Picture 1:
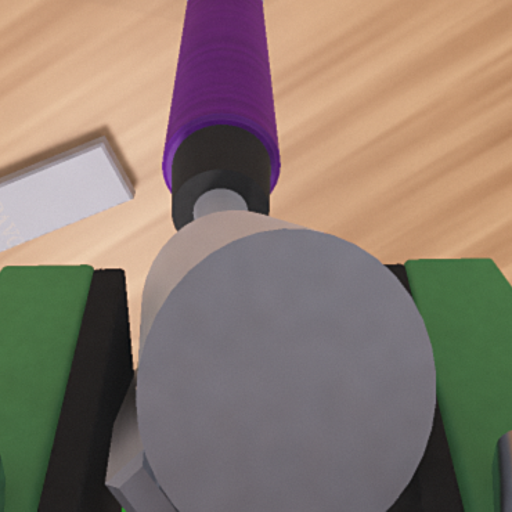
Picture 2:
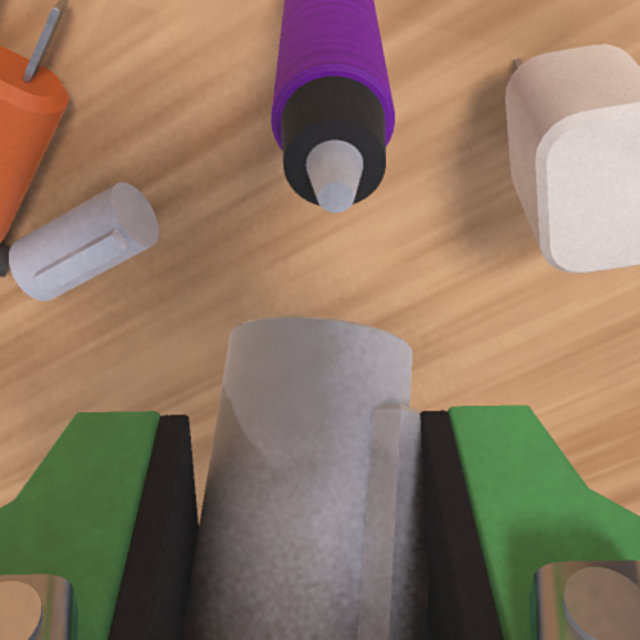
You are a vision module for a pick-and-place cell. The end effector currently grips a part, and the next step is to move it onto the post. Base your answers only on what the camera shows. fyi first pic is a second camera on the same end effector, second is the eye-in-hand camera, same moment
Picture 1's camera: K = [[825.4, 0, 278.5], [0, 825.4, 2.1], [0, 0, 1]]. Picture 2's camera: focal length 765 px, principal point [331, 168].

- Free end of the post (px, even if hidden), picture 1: [219, 246]
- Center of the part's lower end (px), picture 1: [233, 304]
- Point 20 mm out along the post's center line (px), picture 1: [216, 389]
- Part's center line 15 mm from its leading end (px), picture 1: [254, 334]
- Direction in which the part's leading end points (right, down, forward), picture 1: [-0.15, 0.21, 0.97]
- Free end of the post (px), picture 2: [335, 197]
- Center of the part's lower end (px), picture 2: [321, 342]
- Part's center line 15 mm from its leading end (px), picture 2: [301, 530]
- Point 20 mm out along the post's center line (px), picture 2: [340, 336]
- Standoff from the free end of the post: 16 mm
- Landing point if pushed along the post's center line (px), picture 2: [321, 237]
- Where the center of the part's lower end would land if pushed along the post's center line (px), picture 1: [233, 205]
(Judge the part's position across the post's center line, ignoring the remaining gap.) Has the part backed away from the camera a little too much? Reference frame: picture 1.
No
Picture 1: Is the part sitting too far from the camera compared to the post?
No
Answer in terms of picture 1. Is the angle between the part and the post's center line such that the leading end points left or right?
Left
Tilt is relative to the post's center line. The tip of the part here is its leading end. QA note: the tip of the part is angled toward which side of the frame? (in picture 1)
Left
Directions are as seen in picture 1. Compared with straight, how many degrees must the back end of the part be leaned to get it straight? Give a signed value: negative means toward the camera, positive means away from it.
+31°
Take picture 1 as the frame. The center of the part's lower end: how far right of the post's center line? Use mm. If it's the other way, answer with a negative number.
1
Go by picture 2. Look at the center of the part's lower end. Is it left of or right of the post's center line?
Left
